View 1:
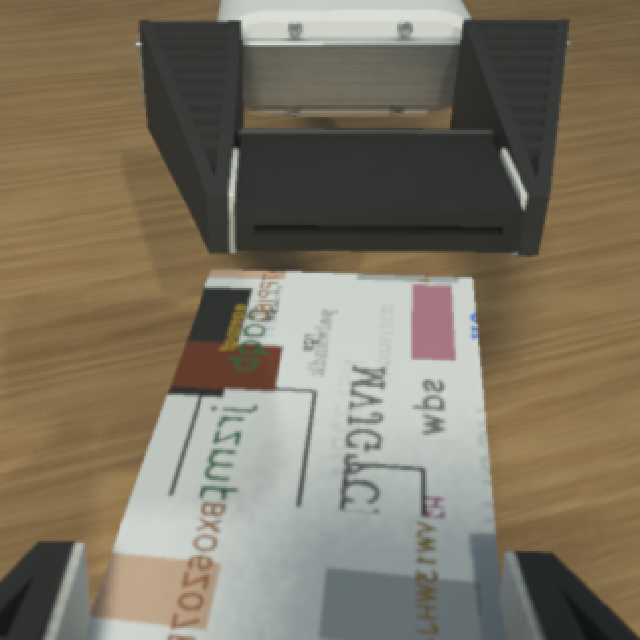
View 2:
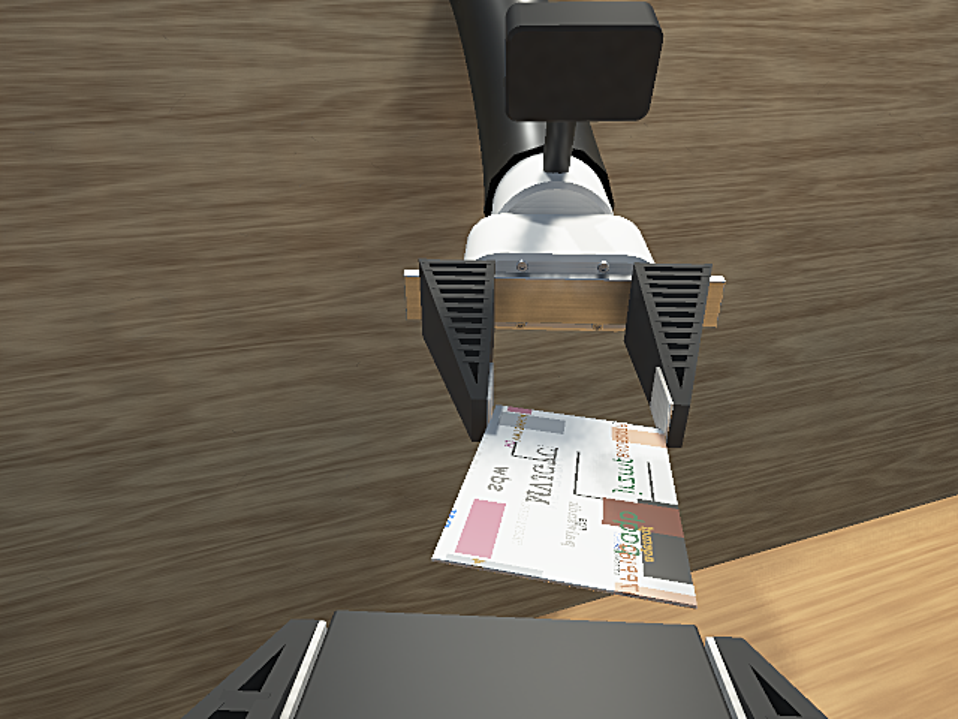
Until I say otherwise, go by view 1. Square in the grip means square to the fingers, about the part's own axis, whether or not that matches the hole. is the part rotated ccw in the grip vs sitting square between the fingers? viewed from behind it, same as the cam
yes

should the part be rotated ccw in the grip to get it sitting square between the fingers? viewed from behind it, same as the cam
no

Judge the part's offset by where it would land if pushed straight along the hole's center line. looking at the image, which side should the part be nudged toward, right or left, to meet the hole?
right

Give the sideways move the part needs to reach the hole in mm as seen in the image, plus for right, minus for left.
+9.5 mm

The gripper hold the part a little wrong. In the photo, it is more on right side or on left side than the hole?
Left side

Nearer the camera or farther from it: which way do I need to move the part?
Farther from it.

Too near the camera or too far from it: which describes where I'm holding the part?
Too near the camera.

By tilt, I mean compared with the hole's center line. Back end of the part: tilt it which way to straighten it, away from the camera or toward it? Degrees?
Away from the camera, 2°

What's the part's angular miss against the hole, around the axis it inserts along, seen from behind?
4 degrees counterclockwise

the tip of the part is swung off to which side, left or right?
right

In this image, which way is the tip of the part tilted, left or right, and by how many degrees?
Right, 8 degrees
